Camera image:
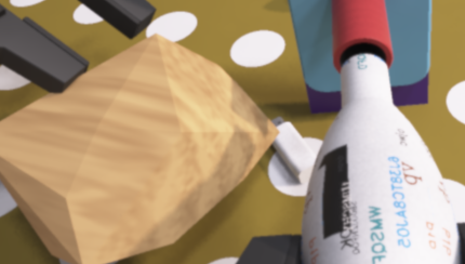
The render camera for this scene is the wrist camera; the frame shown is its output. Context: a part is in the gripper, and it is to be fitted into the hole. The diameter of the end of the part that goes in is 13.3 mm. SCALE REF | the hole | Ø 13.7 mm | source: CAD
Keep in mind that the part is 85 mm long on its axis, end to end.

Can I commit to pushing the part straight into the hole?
Yes. It's lined up and straight, so slide it straight in.
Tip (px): (363, 71)
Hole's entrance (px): (363, 60)
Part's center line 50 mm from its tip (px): (378, 232)
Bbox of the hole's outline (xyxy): [339, 42, 386, 77]
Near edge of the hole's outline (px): (361, 42)
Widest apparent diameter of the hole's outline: 47 px
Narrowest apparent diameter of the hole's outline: 35 px
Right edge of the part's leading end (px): (386, 69)
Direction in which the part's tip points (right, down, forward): [-0.02, -0.68, 0.74]
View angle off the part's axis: 43.3°
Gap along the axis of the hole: 4.5 mm
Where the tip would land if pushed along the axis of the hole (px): (363, 60)
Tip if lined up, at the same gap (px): (363, 71)
